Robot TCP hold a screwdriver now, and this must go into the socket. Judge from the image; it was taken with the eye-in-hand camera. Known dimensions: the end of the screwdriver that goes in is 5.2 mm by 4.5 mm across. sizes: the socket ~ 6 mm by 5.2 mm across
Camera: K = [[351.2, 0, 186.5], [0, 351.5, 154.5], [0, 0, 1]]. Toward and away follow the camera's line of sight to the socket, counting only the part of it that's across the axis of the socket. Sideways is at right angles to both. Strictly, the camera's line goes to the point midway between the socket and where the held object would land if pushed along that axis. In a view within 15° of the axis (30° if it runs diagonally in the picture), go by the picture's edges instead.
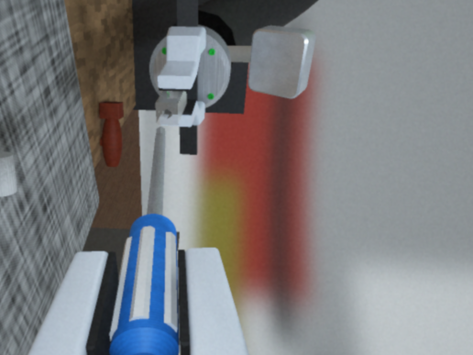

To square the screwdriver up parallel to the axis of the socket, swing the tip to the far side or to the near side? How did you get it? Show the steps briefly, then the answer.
If it were straight, the screwdriver would be seen about 28° from end-on
It's seen about 20° from end-on
Its tail end leans 28 - 20 = 8° to the near side, so its tip points to the far side
Final answer: near side
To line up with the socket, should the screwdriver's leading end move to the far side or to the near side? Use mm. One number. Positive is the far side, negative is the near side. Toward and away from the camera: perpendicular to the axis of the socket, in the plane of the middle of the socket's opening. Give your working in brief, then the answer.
Tip at [160, 130], socket at [166, 114]
Gap along the axis ≈ 18.3 mm
Pushed straight in, it lands at [167, 116]
Its miss has a component of 2.4 px to the far side
Scale that way ≈ 1.59 px/mm
Offset = 2.4 / 1.59 = 1.5 mm
Final answer: -1.5
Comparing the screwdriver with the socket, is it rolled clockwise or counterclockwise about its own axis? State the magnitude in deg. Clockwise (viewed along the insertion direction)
Unclear from this view: somewhere between 7° clockwise and 21° counterclockwise. I'd look again from closer, or from another side.
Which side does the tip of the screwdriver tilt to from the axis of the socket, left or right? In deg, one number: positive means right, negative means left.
-7
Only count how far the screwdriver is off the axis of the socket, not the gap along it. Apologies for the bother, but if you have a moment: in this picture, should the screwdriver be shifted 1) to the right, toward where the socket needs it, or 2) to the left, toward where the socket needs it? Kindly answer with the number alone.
2
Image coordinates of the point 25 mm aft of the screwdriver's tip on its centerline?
[159, 149]
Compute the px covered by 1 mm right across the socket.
1.8
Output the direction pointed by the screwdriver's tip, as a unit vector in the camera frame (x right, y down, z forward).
[-0.04, -0.41, 0.91]
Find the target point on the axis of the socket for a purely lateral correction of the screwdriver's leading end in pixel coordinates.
[160, 127]
